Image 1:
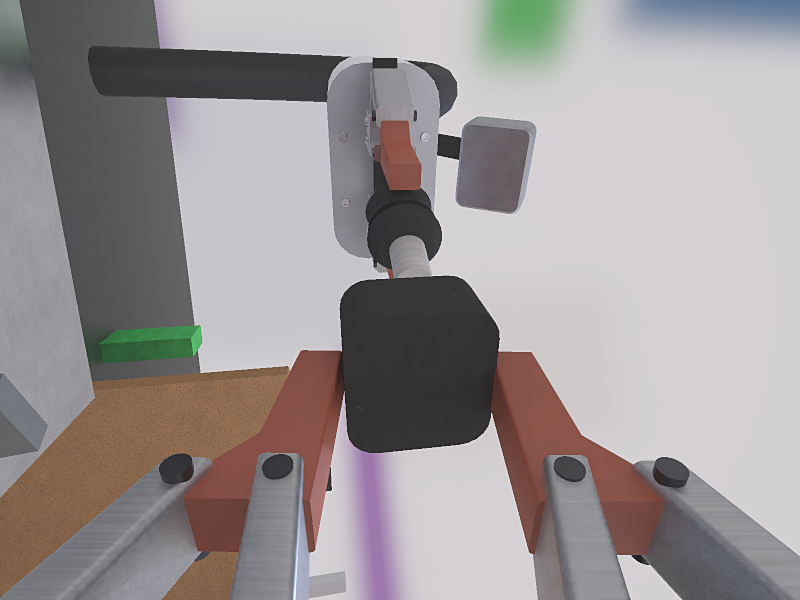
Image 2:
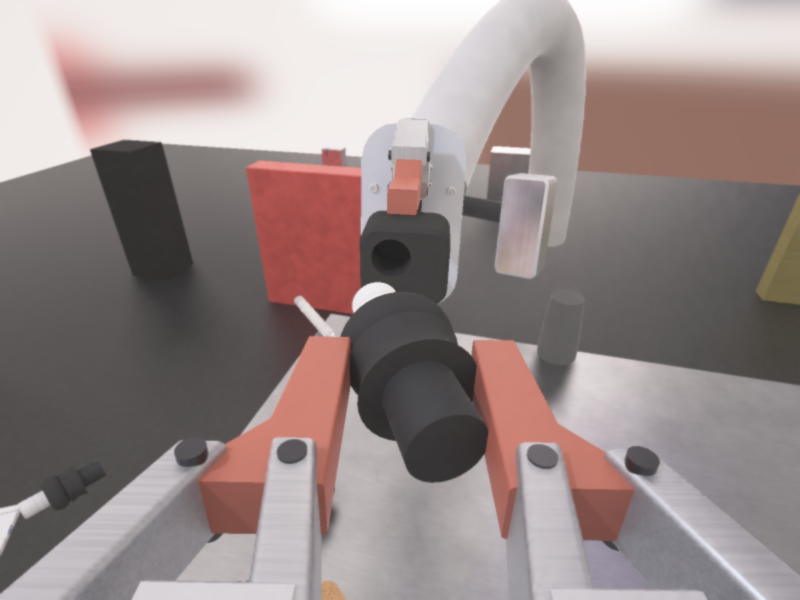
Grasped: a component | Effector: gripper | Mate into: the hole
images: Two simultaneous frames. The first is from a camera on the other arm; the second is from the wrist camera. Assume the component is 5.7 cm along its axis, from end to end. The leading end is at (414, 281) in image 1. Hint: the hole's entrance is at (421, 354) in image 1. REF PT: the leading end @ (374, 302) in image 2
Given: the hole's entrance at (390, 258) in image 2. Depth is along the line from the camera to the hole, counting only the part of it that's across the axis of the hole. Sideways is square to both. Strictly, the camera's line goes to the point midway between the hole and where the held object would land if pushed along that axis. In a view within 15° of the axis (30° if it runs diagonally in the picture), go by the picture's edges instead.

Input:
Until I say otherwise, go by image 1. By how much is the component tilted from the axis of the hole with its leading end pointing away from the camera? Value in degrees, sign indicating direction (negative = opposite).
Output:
+19.5
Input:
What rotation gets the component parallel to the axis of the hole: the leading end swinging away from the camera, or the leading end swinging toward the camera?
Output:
toward
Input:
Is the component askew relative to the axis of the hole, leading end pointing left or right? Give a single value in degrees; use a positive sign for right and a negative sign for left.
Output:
-7.3
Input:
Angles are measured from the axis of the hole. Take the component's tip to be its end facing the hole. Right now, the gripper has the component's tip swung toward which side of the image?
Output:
Left
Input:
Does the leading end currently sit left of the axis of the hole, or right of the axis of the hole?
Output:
right
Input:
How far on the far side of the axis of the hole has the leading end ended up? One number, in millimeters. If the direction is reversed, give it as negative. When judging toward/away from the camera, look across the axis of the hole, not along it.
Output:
+2.2
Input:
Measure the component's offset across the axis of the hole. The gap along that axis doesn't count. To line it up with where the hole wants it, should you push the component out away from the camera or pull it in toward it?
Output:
Pull in
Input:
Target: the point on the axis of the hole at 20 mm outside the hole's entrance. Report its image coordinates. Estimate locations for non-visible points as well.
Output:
(408, 317)
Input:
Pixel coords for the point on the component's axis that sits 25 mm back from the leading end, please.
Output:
(404, 235)
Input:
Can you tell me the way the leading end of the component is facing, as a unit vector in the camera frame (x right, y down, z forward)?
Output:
[0.13, 0.72, -0.68]
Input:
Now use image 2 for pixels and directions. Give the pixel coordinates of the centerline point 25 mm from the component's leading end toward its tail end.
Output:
(399, 351)
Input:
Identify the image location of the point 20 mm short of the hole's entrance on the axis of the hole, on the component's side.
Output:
(385, 281)
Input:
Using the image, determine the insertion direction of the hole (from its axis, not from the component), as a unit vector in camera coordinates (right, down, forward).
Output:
[0.08, -0.48, 0.88]
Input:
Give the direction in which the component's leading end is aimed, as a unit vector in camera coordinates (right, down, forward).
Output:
[-0.28, -0.46, 0.84]
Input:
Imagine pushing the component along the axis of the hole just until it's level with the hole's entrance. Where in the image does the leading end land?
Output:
(390, 242)
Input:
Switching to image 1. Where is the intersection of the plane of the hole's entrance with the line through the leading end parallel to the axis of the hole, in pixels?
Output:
(445, 352)
